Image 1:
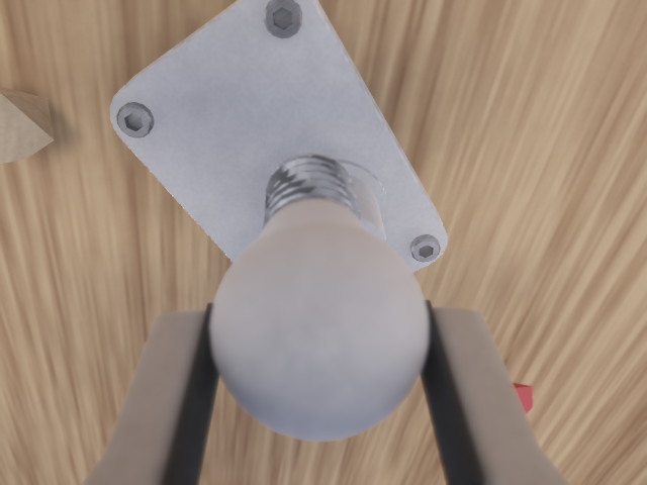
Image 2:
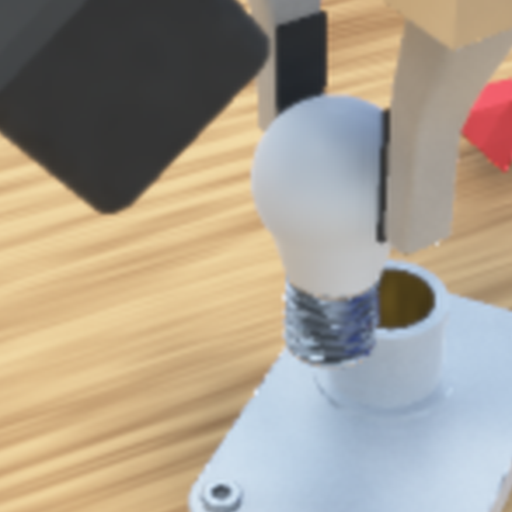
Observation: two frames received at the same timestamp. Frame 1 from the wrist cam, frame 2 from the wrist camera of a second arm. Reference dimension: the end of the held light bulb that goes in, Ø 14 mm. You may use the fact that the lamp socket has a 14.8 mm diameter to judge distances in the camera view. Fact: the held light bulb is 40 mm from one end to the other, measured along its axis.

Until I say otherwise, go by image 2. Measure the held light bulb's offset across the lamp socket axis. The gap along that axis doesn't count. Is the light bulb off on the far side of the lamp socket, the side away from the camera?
No
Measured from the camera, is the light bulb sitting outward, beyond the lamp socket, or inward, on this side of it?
Inward
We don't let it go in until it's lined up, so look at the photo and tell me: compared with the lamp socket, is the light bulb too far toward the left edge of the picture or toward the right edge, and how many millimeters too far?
Toward the left edge, 8.7 mm
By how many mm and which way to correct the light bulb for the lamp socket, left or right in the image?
8.7 mm right
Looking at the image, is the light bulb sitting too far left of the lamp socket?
Yes
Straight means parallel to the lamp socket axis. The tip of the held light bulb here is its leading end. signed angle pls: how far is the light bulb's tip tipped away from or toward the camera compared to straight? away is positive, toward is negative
-3°
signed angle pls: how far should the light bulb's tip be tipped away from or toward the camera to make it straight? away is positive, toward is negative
+3°
